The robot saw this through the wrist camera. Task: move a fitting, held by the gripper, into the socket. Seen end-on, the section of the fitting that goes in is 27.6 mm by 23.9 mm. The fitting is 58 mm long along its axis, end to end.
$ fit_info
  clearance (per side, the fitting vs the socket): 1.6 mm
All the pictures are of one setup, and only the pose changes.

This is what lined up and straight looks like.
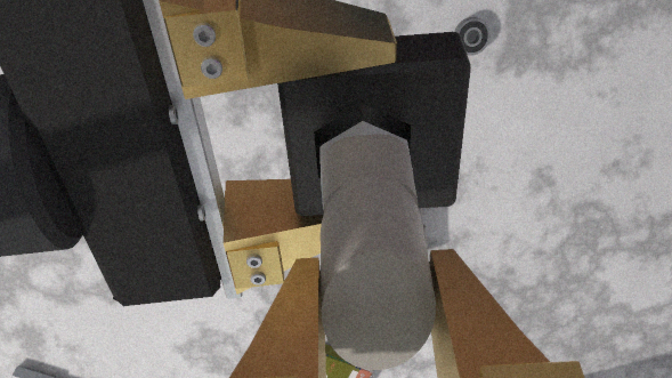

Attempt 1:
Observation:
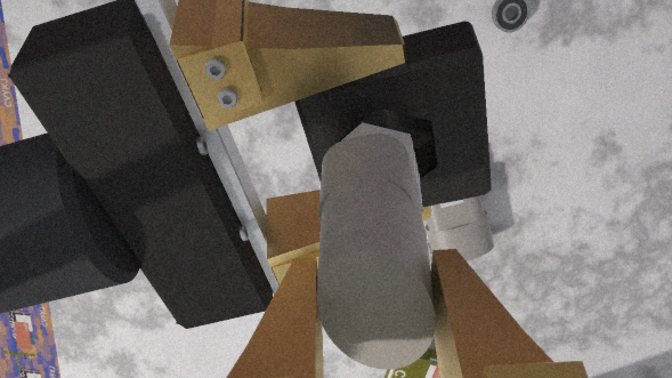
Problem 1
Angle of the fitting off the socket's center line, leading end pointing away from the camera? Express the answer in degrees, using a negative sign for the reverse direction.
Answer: 1
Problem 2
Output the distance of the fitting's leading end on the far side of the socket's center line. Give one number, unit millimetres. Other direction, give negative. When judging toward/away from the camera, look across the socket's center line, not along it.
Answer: -2.2
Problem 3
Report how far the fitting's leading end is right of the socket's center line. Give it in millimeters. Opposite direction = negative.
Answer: -4.6
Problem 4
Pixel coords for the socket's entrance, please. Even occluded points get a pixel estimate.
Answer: [388, 154]
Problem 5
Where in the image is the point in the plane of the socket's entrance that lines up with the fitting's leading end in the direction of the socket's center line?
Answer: [371, 150]
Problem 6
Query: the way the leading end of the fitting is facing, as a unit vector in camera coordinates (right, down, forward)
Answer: [0.04, -0.75, 0.66]

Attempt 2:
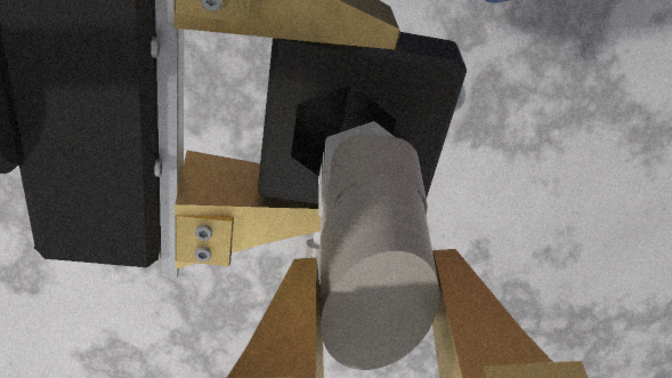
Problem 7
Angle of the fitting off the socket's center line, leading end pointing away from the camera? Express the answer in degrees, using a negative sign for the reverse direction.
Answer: -7
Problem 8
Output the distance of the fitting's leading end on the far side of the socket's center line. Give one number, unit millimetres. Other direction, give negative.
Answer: 6.7
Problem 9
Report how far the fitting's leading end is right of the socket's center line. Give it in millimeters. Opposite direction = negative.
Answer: 5.8
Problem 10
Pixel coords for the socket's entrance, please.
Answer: [342, 138]
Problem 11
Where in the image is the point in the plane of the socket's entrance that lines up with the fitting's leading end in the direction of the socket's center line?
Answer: [363, 158]
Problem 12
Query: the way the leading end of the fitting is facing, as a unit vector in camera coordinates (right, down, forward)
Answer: [-0.02, -0.76, 0.65]

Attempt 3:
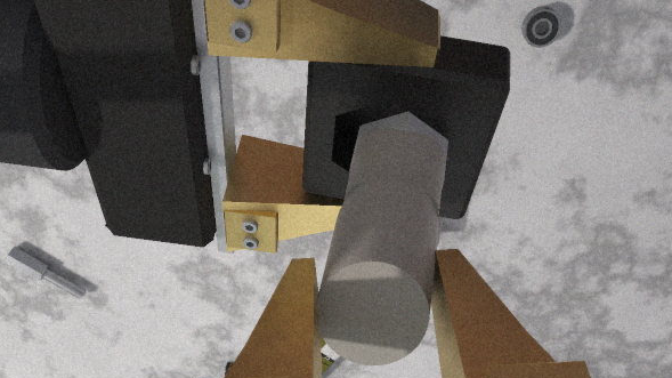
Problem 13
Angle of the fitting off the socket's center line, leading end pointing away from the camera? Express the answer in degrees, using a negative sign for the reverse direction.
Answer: 0
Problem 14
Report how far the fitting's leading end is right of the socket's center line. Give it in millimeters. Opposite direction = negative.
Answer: 5.5
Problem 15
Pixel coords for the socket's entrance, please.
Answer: [381, 147]
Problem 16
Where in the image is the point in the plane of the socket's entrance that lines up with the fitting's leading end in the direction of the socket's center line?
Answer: [400, 150]
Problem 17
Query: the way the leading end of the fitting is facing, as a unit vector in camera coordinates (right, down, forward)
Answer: [0.18, -0.80, 0.57]

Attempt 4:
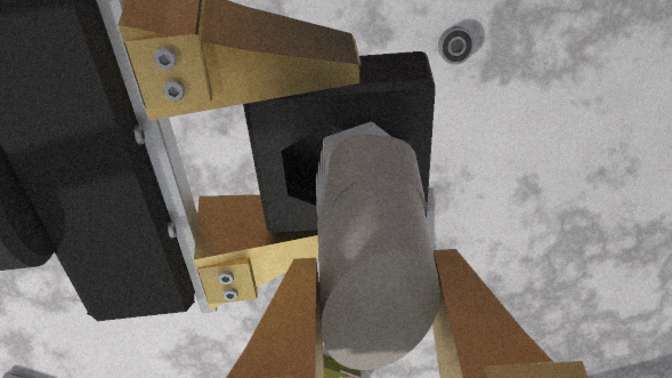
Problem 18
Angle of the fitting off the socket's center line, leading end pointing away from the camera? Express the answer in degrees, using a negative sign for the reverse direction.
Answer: 0
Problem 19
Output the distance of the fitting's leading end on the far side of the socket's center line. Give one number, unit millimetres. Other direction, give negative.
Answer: -2.9
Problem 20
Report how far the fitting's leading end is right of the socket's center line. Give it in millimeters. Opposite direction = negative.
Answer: 8.7
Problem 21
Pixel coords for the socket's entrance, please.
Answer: [331, 170]
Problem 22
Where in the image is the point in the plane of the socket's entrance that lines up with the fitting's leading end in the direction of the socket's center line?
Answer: [360, 159]
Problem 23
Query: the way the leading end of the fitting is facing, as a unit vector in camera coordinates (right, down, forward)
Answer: [-0.03, -0.76, 0.65]

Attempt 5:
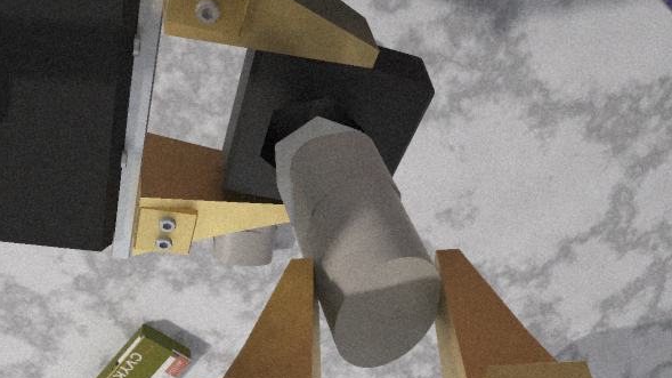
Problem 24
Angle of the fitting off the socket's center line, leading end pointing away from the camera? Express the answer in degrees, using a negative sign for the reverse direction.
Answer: -4
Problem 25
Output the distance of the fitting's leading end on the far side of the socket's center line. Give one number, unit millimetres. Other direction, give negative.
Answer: -2.0
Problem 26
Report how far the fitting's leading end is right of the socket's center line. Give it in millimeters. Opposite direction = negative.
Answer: 0.8
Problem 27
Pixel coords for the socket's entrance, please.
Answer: [311, 143]
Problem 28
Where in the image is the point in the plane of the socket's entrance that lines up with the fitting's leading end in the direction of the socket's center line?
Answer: [313, 137]
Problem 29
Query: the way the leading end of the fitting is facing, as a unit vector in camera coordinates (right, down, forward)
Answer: [-0.29, -0.77, 0.57]

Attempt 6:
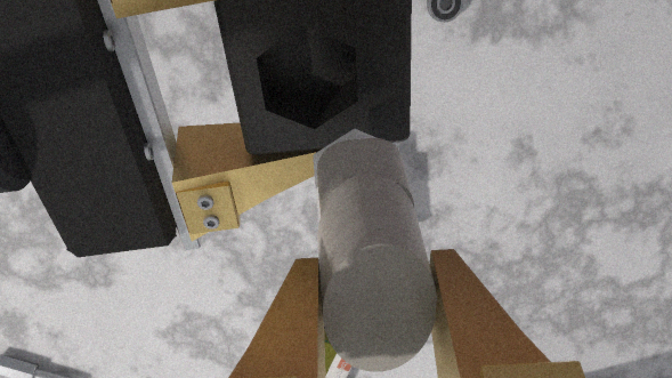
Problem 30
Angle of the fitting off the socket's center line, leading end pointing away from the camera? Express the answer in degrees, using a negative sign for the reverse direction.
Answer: 2
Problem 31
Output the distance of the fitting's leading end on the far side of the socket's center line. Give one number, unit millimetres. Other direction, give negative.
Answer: 19.7
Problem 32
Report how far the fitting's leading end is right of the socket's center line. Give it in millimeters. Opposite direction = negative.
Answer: 11.8
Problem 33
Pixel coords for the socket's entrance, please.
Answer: [308, 80]
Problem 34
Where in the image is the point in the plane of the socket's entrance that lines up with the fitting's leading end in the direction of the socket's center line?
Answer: [353, 138]
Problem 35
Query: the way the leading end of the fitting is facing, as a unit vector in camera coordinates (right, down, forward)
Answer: [-0.06, -0.71, 0.70]
